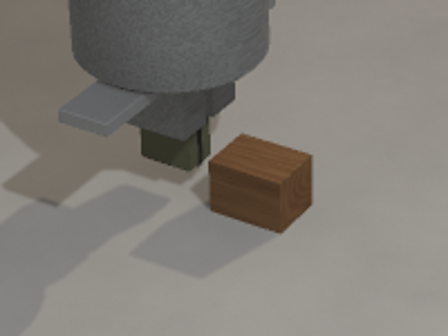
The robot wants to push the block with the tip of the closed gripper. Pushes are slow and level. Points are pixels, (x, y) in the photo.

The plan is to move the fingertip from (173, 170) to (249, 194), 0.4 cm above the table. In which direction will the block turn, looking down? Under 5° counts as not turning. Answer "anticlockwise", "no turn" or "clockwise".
no turn
